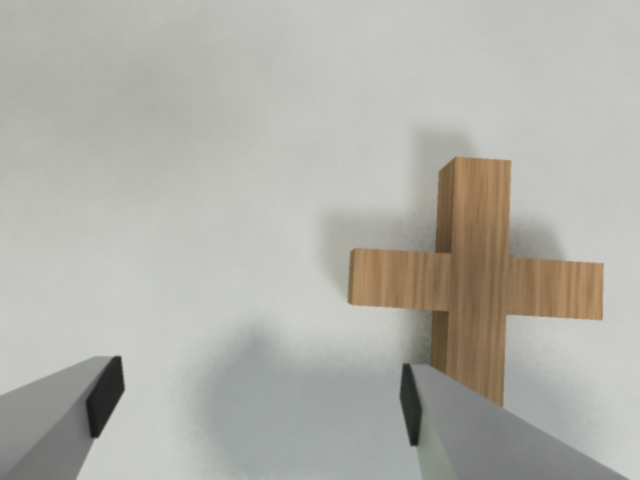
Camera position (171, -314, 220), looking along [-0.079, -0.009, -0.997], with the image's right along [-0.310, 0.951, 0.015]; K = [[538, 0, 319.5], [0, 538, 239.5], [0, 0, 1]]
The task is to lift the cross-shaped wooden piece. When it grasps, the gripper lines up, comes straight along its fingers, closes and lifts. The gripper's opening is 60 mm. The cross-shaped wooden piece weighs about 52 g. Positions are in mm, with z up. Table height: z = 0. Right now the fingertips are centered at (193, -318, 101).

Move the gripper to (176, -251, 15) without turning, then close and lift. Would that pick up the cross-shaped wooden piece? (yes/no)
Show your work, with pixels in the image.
Open fingertips: (387, 345) and (545, 349)
Their height above the table: 15 mm
Way in: clear.
The fingers overlap it by 14 mm from their tips.
Width at the pads: 20 mm
Once gripped, the pads press on it head-on.
Weight: about 52 g
Center of mass: (468, 283)
The pads can hold that.
Answer: yes

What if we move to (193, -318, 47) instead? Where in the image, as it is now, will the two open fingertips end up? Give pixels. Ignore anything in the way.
(183, 343) and (372, 349)
